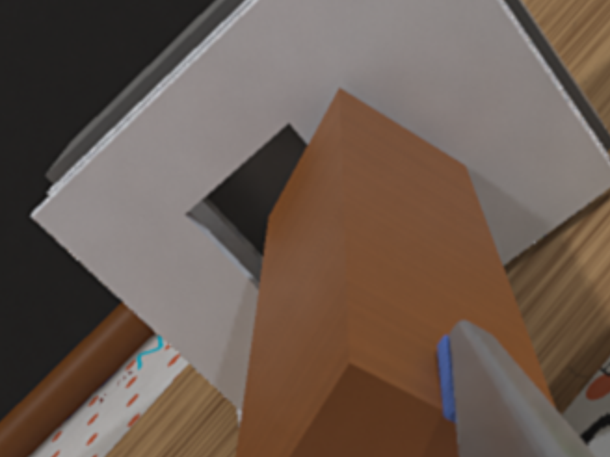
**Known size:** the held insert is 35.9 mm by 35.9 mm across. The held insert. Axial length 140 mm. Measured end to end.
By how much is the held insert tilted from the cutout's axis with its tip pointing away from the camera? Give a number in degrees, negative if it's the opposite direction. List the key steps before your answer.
If it were straight, the held insert would be seen about 20° from end-on
It's seen about 18° from end-on
Its rear end leans 20 - 18 = 2° toward the camera, so its tip points away from the camera
So: 2

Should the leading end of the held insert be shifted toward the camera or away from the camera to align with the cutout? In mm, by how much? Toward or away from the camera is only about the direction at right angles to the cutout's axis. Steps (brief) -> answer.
Tip at [366, 191], cutout at [285, 224]
Gap along the axis ≈ 3.0 mm
Pushed straight in, it lands at [366, 187]
Its miss has a component of 49.0 px toward the camera
Scale that way ≈ 3.81 px/mm
Offset = 49.0 / 3.81 = 12.9 mm
So: Away, 12.9 mm

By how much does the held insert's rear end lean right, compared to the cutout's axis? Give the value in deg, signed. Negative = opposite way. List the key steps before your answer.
Tip at [366, 191]
50 mm back along its center line: [374, 268]
If it were straight, that would be at [363, 276]
The difference has a component of 9.3 px right
At about 4.79 px/mm, that's 9.3 / 4.79 = 1.9 mm
Its rear end leans asin(1.9 / 50) = 2° that way, so its tip points left
So: 2

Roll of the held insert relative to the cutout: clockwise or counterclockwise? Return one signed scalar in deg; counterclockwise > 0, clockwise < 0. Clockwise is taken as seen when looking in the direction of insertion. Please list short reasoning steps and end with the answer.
Across its tip, its midline runs from [303, 154] to [427, 226]
Matched to the cutout, that would run from [318, 134] to [411, 244]
So it's rolled about 19° counterclockwise
So: 19
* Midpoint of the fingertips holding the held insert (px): [387, 447]
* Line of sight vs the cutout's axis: 22°
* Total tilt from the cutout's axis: 3°
